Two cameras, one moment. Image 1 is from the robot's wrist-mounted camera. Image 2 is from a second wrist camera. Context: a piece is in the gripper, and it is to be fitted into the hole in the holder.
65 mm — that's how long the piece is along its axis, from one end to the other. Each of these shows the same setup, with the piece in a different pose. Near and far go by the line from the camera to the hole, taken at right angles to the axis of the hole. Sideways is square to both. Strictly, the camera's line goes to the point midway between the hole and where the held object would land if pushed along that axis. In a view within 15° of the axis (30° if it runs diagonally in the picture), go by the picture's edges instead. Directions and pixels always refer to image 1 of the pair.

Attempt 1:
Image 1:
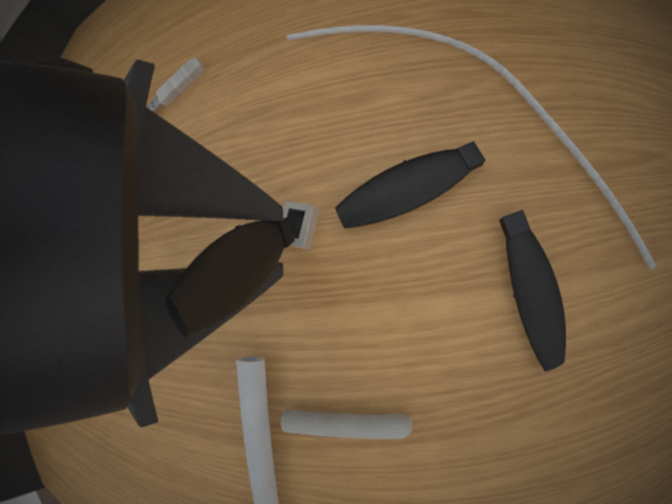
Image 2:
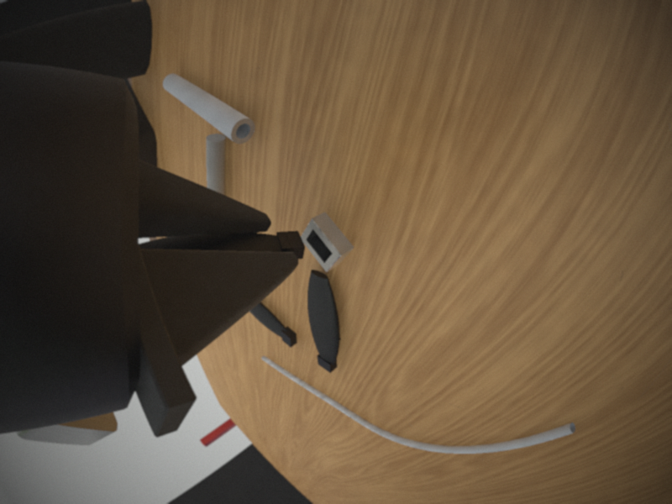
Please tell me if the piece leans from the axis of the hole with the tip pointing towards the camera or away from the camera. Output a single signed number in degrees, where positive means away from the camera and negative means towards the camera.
14.2
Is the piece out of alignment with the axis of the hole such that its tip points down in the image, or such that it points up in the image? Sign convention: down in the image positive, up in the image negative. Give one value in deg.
-23.6
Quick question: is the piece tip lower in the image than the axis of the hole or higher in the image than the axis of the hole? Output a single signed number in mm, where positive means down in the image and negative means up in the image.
3.9
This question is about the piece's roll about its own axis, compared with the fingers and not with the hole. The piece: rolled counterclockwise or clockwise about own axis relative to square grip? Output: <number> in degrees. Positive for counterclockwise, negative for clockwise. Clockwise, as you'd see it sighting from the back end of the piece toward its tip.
11.0
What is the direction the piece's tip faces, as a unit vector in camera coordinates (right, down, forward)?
[0.21, -0.34, 0.91]
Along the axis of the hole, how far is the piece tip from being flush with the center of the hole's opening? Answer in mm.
6.0 mm

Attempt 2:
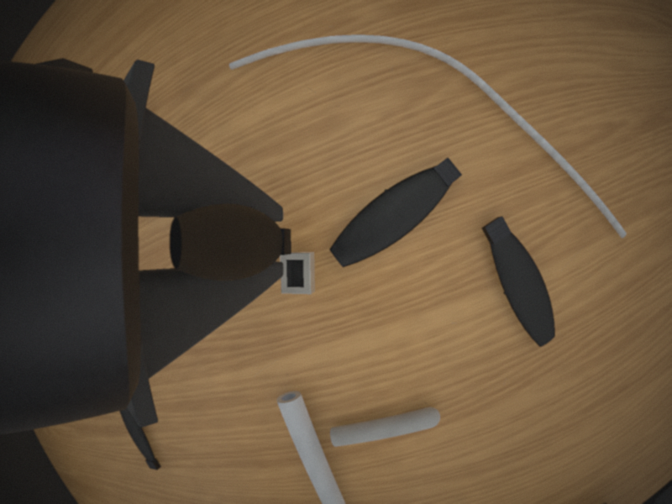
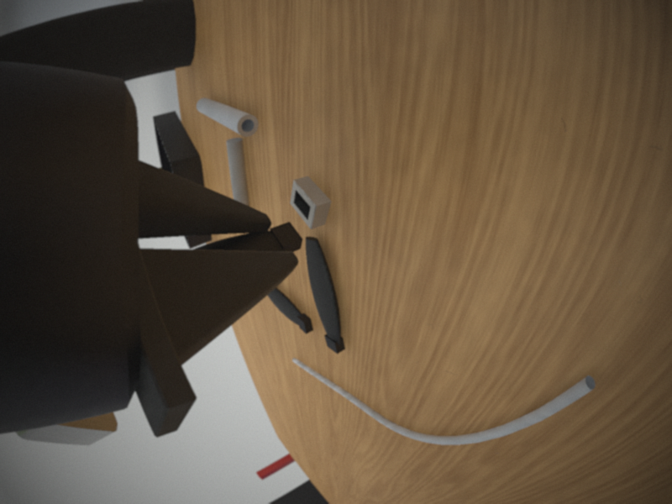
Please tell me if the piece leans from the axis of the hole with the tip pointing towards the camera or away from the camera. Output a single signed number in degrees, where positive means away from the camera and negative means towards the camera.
0.0
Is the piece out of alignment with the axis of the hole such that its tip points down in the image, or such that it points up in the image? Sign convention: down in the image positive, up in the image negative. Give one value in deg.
0.0
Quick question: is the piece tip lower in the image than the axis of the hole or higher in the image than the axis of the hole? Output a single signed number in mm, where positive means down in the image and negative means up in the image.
-13.6
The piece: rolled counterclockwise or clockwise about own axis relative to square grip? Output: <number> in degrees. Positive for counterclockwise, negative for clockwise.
0.0
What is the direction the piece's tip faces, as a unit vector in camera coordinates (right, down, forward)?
[0.16, -0.04, 0.99]
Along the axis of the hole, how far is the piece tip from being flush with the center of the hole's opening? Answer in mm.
11.3 mm

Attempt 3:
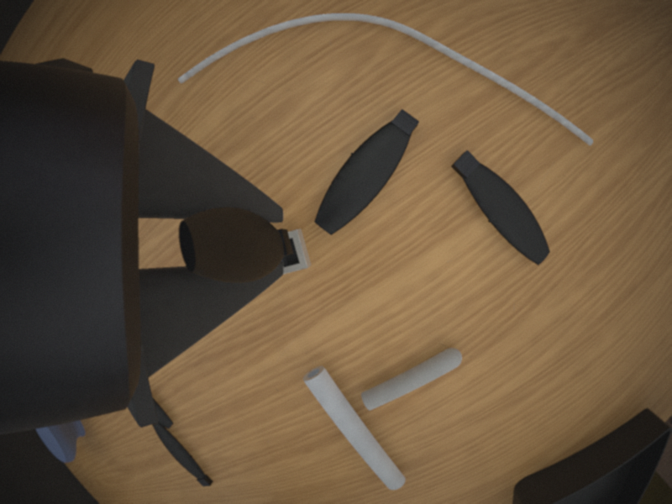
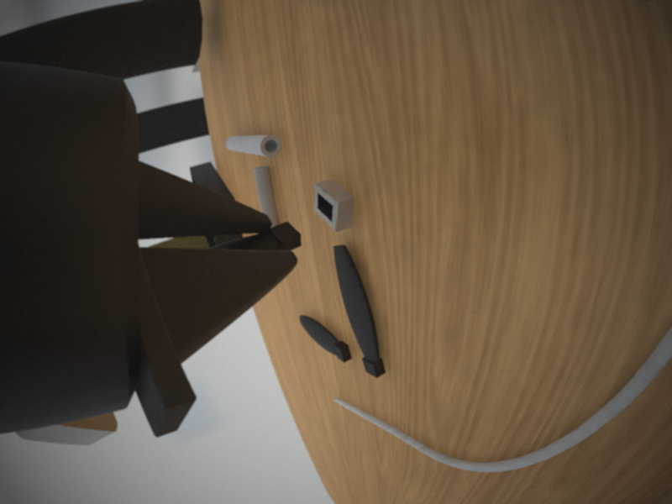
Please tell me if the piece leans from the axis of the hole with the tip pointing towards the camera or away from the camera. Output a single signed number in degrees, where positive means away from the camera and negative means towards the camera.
2.1
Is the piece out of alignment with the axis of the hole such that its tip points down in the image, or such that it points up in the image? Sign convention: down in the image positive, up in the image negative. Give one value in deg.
4.4
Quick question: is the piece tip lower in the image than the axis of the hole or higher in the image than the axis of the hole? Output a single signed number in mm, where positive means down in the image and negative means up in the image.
-4.3
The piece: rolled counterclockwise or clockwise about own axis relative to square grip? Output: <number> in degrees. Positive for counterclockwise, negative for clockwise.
13.7
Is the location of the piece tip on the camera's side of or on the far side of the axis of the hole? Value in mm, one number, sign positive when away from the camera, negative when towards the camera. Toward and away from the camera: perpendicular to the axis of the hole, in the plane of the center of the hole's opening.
-4.8
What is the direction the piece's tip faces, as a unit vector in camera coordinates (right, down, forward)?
[0.12, -0.04, 0.99]
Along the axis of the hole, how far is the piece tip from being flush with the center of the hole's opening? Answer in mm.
15.8 mm

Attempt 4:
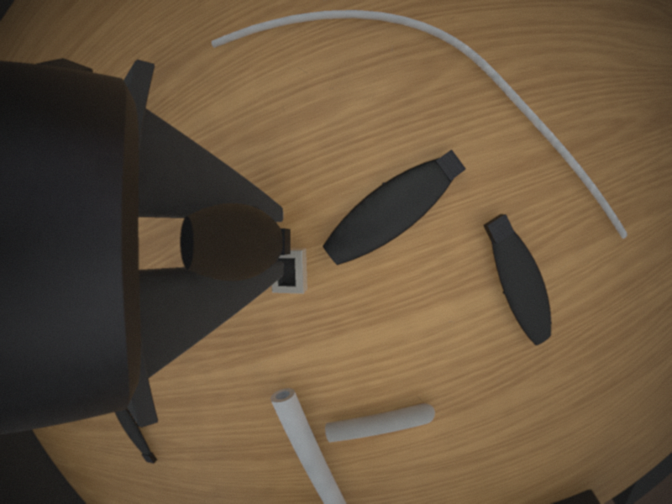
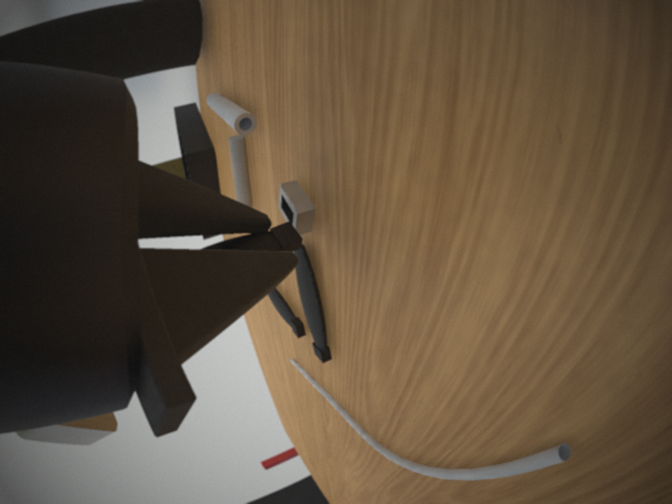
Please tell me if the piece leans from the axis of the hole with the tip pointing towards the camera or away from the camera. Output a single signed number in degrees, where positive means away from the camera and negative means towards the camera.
2.9
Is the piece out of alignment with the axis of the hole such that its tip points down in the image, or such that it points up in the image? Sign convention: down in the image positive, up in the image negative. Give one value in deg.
5.1
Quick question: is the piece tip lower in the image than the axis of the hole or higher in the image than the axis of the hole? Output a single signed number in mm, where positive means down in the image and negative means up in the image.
-11.2
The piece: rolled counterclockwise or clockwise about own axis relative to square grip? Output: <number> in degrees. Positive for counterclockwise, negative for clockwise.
0.0
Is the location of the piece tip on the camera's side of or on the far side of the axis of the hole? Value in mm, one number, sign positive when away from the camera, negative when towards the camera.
-5.9
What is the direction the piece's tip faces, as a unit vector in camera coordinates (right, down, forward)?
[0.12, -0.04, 0.99]
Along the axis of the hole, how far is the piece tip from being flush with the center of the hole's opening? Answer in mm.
2.0 mm

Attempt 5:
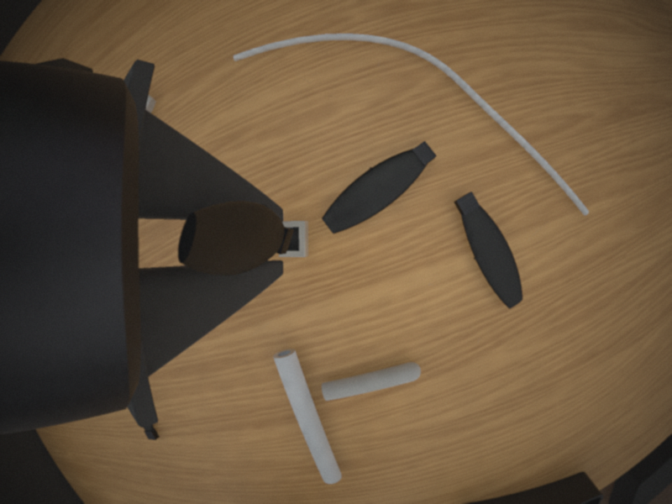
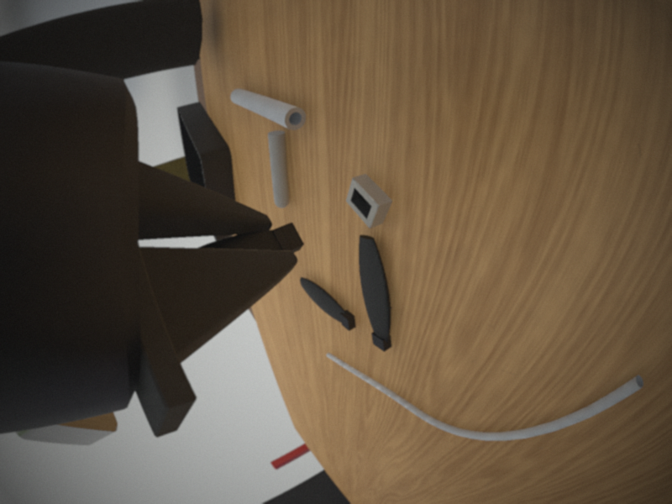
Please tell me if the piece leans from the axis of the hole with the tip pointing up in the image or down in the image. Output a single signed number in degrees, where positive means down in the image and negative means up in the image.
1.9
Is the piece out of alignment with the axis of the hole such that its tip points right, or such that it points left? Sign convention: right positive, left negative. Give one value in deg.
0.1
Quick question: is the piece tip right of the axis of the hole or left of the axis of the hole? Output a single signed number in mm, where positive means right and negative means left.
4.9
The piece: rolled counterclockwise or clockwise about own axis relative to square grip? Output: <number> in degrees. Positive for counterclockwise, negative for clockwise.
-19.0
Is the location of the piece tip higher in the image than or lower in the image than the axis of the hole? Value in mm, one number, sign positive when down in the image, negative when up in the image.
-0.7
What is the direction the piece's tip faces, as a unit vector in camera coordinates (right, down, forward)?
[0.12, -0.04, 0.99]
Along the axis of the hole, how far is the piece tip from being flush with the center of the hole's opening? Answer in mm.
29.8 mm
